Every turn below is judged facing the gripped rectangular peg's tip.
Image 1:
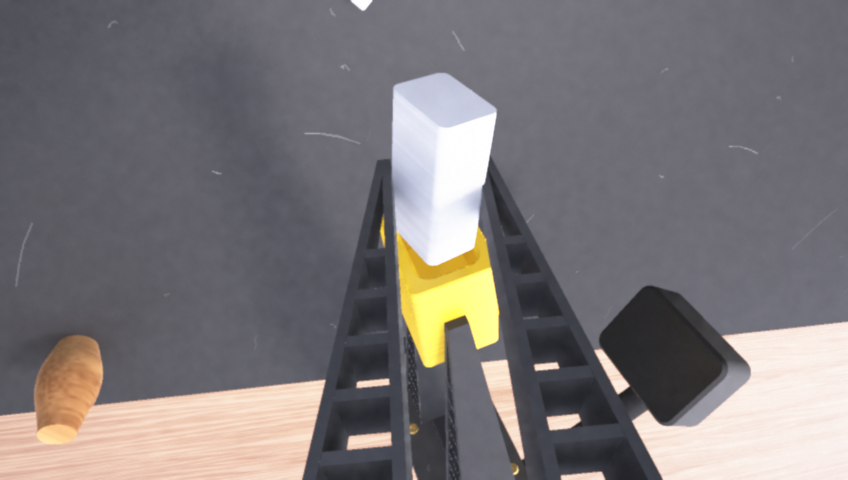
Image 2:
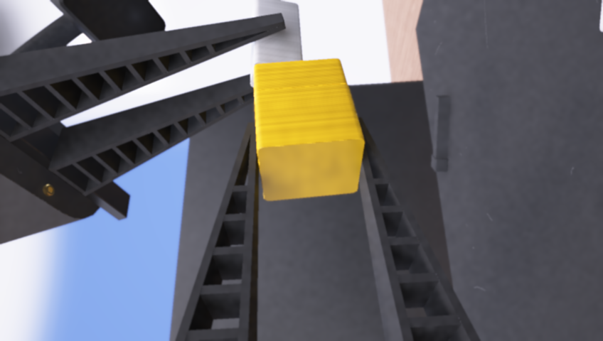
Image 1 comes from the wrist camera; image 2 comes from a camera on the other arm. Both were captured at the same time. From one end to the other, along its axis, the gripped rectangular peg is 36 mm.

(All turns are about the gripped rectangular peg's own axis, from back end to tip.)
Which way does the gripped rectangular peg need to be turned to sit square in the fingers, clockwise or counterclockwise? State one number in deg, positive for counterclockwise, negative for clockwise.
+30
